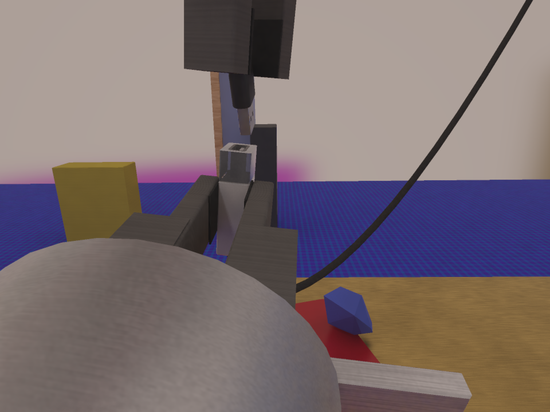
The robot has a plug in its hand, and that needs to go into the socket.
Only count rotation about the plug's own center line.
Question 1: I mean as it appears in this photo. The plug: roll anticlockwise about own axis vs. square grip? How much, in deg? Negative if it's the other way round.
28

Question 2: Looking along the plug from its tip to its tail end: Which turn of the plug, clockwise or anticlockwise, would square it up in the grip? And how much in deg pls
anticlockwise, 28 degrees

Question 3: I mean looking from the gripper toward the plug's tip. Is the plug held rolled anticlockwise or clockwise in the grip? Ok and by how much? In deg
anticlockwise, 28 degrees
